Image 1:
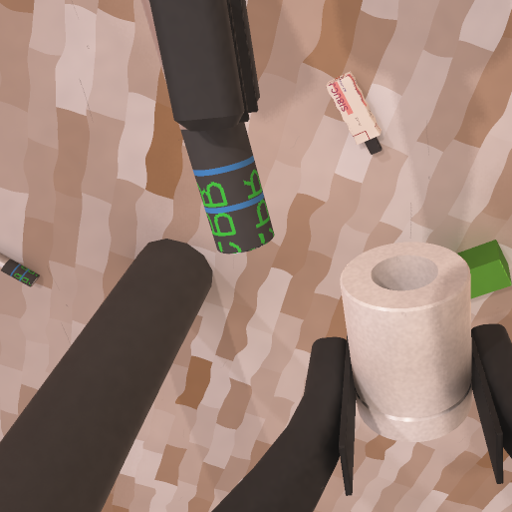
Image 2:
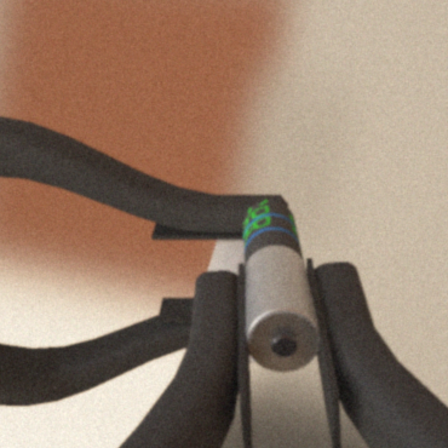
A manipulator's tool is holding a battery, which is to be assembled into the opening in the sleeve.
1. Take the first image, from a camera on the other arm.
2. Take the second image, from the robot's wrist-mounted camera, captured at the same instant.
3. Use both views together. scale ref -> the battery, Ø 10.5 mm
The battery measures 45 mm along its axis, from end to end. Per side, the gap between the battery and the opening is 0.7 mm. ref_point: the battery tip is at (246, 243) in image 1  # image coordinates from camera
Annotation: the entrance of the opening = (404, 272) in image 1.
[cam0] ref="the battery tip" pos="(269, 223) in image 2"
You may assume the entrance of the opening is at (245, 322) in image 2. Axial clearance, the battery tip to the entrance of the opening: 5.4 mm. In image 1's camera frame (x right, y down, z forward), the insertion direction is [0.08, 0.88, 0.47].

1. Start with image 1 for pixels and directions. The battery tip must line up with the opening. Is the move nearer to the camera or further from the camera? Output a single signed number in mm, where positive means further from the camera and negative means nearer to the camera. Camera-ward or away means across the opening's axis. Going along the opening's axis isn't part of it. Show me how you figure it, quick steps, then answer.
Image 1: tip at (246, 243), opening at (404, 272)
Image 2: tip at (269, 223), opening at (245, 322)
Let g be the gap along the axis, d the offset away from image 1's camera, and s the offset to the right in image 1
s ≈ -27.2 mm
In image 1 it looks 7.3 mm out along the axis: 0.85 g + 0.51 d + 0.08 s = 7.3
In image 2 it looks 0.9 mm across the axis (right is positive): 0.95 d + 0.3 s = 0.9
Solving: g = 5.4 mm, d = 9.5 mm
Answer: -9.5
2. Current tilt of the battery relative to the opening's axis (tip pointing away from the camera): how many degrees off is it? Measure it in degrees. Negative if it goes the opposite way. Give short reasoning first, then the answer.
If it were straight, the battery would be seen about 64° from end-on
It's seen about 73° from end-on
Its rear end leans 73 - 64 = 9° further from the camera, so its tip points nearer to the camera
Answer: -9
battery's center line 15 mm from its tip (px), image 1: (223, 163)
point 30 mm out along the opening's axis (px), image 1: (391, 103)
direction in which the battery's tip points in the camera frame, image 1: [0.18, 0.92, 0.34]
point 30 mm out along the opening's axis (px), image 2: (226, 419)
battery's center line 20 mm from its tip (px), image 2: (274, 267)
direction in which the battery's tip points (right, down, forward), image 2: [0.00, -0.29, 0.96]
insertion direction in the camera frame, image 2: [0.13, -0.38, 0.92]
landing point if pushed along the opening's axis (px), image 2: (271, 211)
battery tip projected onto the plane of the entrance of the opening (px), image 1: (252, 268)
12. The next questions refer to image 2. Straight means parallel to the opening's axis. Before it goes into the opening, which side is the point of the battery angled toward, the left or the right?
It's angled toward the left.
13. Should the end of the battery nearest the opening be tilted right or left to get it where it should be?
right
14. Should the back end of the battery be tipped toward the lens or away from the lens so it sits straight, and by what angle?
Away from the lens, 7°
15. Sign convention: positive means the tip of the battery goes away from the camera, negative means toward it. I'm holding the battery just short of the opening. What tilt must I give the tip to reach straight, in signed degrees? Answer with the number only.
-7
